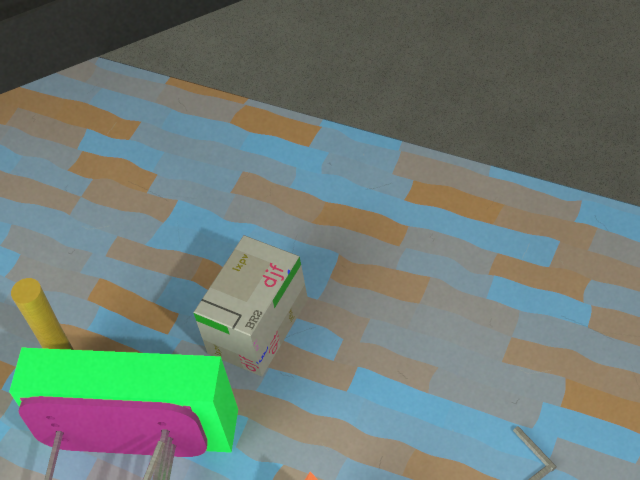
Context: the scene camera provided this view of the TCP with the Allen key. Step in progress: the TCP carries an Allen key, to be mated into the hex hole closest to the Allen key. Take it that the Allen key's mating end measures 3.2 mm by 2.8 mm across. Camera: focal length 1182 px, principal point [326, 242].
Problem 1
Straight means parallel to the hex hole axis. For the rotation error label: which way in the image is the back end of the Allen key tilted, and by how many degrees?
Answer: Left, 10.8°
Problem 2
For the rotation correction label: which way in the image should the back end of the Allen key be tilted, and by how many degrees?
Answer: Right, 10.8°
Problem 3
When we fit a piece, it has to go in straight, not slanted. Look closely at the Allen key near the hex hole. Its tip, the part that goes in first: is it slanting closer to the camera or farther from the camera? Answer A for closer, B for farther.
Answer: A
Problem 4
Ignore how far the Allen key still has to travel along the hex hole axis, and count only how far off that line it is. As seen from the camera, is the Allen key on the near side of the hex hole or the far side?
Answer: near
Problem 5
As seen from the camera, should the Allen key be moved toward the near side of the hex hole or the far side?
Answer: far
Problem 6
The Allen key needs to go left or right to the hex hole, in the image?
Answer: Left
